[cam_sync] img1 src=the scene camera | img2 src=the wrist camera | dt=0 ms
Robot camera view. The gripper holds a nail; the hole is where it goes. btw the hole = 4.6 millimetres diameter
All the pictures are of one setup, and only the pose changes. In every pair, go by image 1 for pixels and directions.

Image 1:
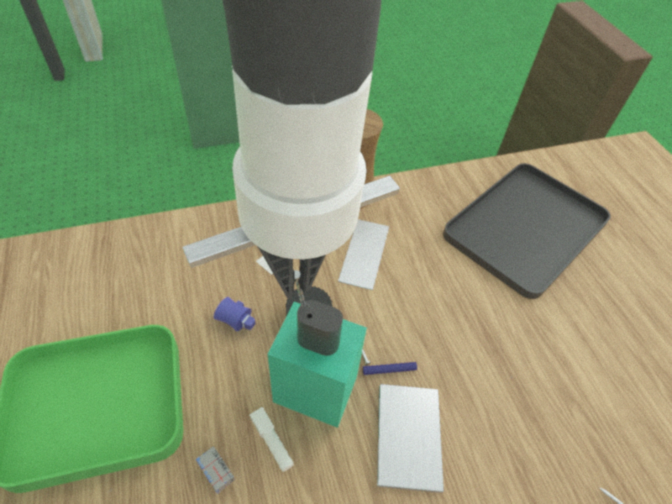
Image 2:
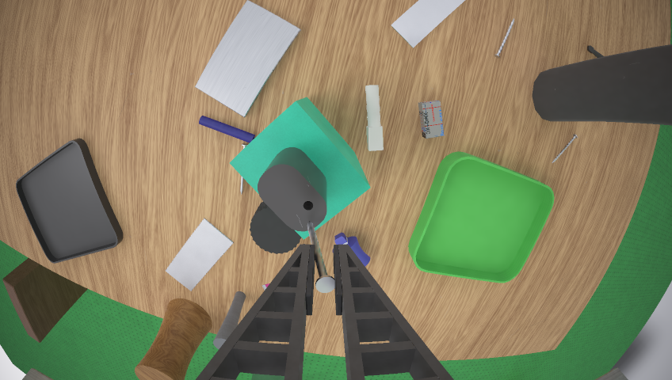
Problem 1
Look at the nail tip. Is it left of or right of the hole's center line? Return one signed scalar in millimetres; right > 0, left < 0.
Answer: -4.0
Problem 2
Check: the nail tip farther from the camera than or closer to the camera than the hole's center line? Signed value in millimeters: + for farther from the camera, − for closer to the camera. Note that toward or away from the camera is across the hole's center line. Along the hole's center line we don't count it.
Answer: +6.9
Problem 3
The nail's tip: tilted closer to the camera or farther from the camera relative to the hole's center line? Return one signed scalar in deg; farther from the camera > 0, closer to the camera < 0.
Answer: +5
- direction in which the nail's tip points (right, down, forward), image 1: [0.07, 0.55, 0.83]

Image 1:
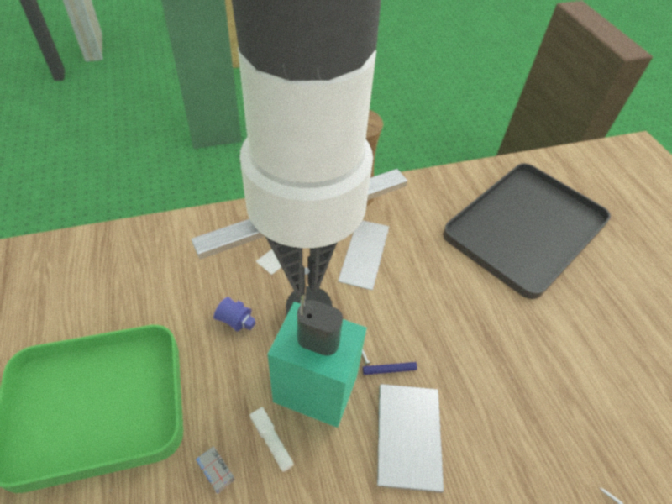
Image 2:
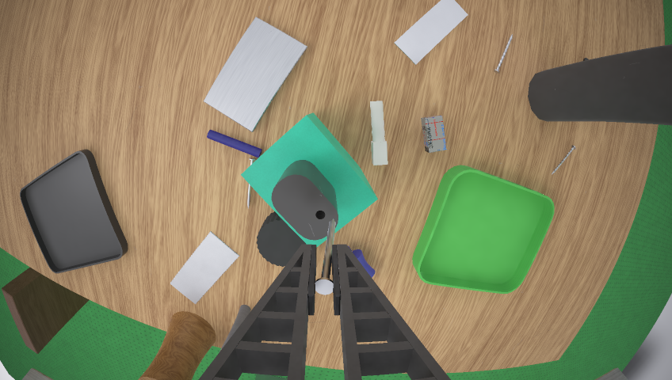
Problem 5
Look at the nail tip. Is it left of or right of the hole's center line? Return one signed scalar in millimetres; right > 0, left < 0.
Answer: -5.7
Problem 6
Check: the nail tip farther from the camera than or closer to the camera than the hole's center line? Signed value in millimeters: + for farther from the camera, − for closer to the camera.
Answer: -2.0
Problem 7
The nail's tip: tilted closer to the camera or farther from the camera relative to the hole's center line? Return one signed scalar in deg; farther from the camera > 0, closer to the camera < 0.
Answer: -6
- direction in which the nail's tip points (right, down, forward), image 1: [-0.09, 0.71, 0.70]
